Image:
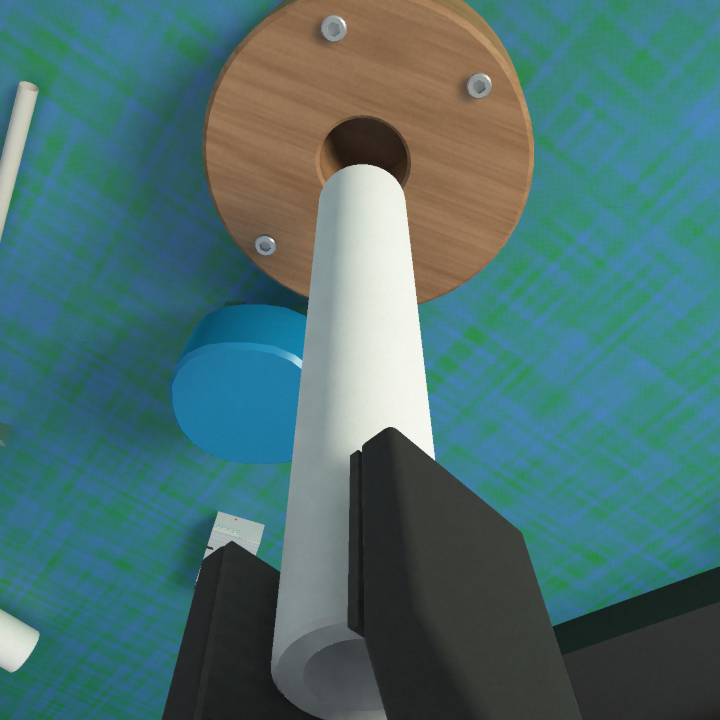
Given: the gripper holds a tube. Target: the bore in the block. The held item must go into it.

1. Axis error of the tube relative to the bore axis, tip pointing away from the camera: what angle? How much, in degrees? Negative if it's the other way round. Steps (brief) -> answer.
If it were straight, the tube would be seen about 23° from end-on
It's seen about 24° from end-on
Its back end leans 24 - 23 = 1° further from the camera, so its tip points nearer to the camera
=> -1
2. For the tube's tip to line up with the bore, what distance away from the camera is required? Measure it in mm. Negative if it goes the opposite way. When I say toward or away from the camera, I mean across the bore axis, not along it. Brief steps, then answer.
Tip at (362, 205), bore at (363, 163)
Gap along the axis ≈ 22.6 mm
Pushed straight in, it lands at (369, 170)
Its miss has a component of 5.2 px further from the camera
Scale that way ≈ 3.91 px/mm
Offset = 5.2 / 3.91 = 1.3 mm
=> -1.3
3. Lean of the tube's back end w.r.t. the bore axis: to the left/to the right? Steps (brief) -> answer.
Tip at (362, 205)
50 mm back along its center line: (362, 327)
If it were straight, that would be at (338, 320)
The difference has a component of 25.7 px to the right
At about 5.85 px/mm, that's 25.7 / 5.85 = 4.4 mm
Its back end leans asin(4.4 / 50) = 5° that way, so its tip points to the left
=> right
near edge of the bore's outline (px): (372, 120)
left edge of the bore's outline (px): (319, 153)
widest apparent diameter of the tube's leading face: 86 px
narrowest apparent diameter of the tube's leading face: 80 px
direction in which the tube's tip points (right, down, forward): [0.00, -0.58, 0.82]
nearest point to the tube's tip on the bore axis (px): (354, 198)
